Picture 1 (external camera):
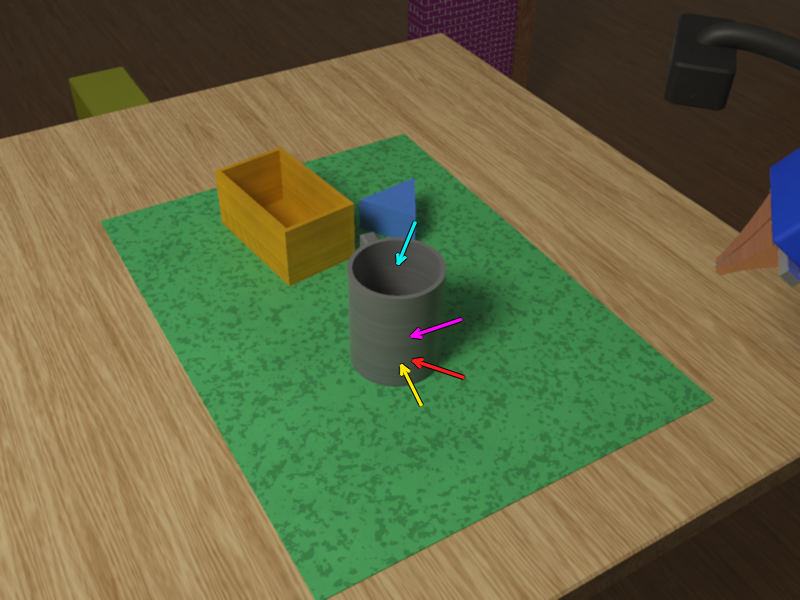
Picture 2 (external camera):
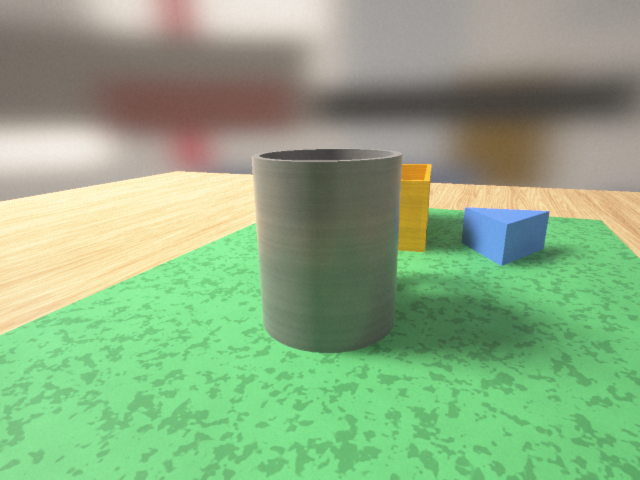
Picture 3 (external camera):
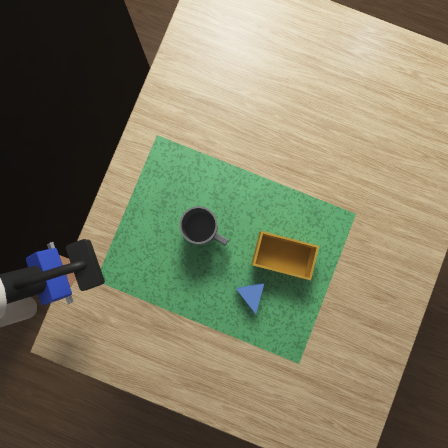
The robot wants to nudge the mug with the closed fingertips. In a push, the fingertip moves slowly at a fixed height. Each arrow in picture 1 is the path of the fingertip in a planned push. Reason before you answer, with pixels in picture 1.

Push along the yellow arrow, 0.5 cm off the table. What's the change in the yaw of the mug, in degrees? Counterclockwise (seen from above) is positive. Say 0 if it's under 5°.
Center of mass: [392, 312]
Path: [421, 404] to [401, 365]
Looking along the push, its line passes 0.1 cm left of the center of mass.
That leaves almost no lever to turn it.
Answer: 0
